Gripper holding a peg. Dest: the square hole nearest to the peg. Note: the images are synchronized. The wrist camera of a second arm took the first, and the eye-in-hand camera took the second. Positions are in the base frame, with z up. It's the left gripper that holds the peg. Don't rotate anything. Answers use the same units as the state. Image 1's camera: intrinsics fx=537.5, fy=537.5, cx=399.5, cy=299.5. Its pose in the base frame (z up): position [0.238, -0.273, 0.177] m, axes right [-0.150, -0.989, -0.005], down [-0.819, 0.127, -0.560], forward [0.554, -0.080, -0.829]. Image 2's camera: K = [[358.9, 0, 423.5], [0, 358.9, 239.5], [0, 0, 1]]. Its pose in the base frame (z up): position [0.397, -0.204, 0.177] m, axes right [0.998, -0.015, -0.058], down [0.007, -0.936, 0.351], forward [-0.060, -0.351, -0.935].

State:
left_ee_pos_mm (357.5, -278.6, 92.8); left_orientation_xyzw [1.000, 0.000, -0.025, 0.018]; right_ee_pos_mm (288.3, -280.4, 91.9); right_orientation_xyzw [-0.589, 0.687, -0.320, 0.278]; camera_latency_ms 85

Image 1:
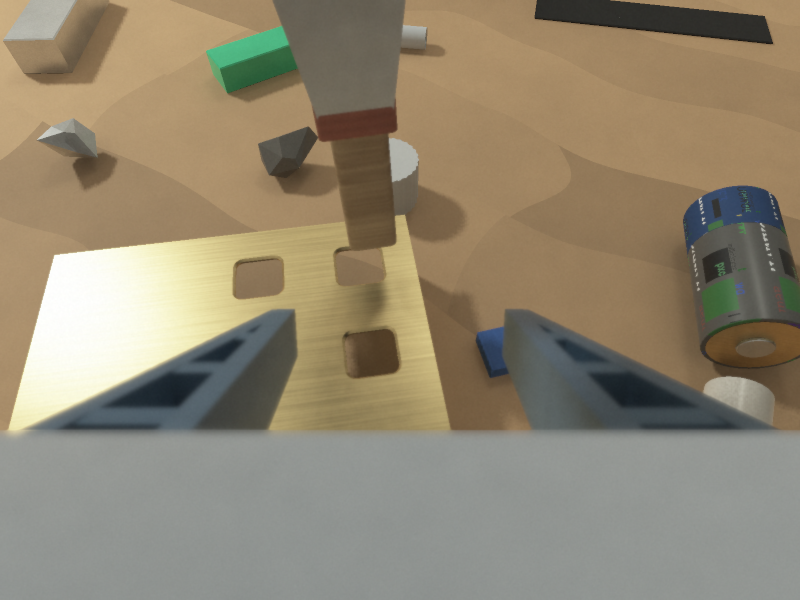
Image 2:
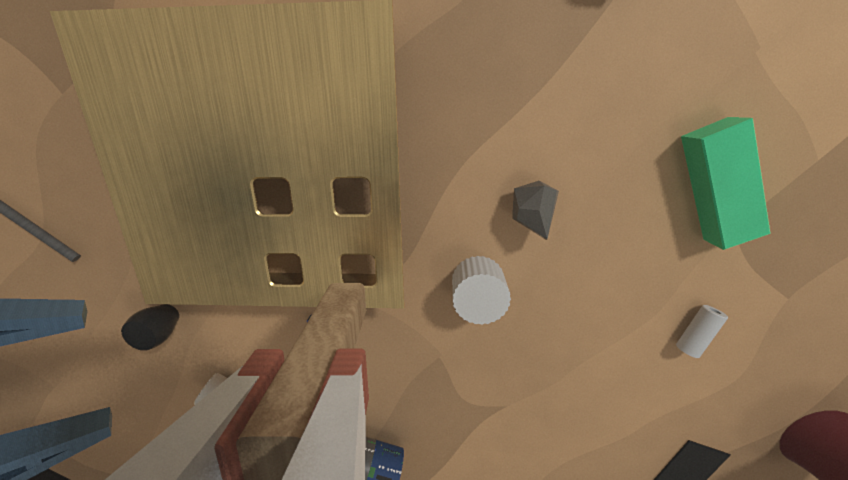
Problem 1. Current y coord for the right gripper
-280.4 mm
